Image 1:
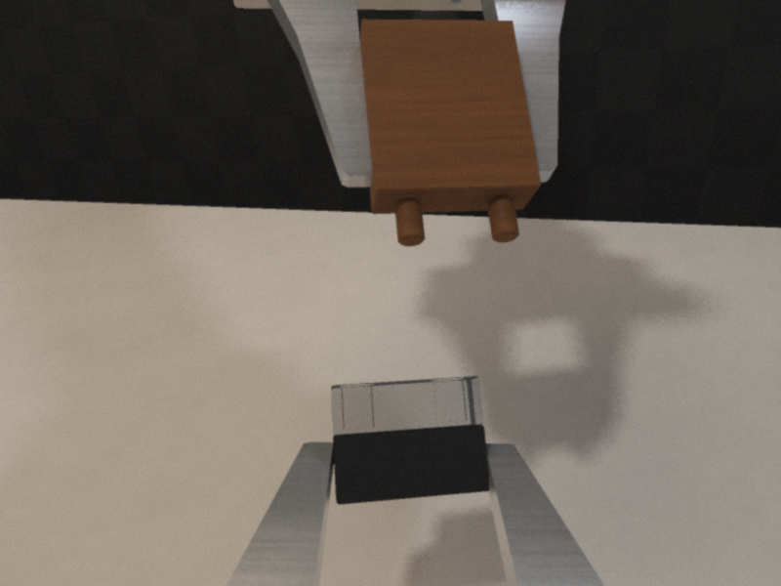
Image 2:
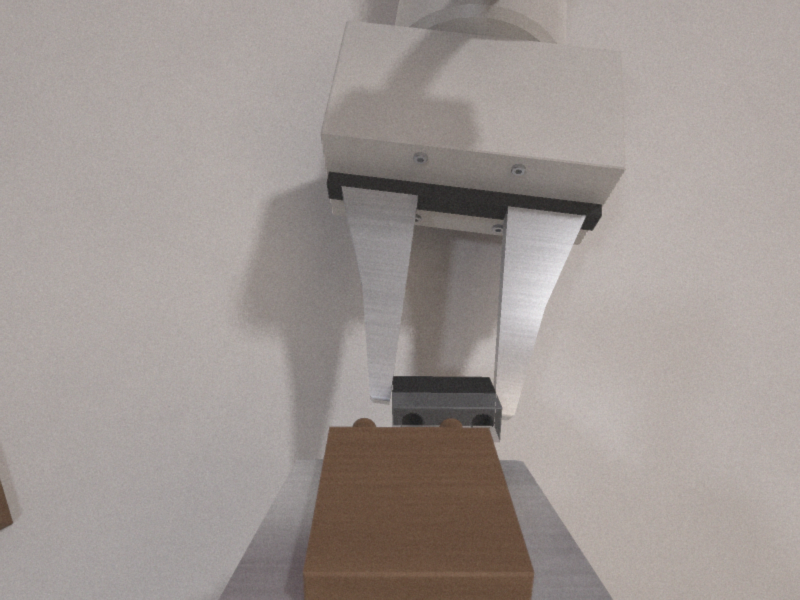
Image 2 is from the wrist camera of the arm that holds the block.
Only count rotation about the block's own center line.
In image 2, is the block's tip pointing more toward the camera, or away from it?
away
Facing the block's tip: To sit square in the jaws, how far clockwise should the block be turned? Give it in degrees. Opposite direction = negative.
0
